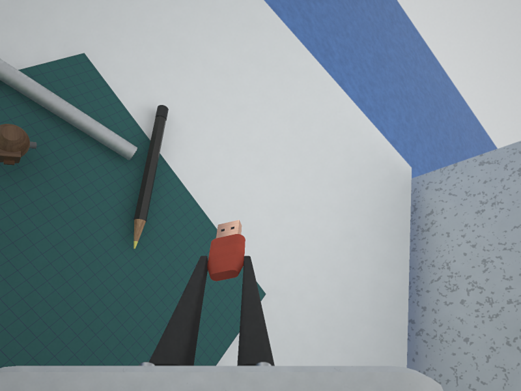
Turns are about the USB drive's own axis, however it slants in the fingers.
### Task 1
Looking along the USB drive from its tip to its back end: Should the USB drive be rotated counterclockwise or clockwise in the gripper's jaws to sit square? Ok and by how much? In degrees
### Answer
16° counterclockwise
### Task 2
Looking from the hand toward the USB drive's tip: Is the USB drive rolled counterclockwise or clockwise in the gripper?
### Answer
Counterclockwise
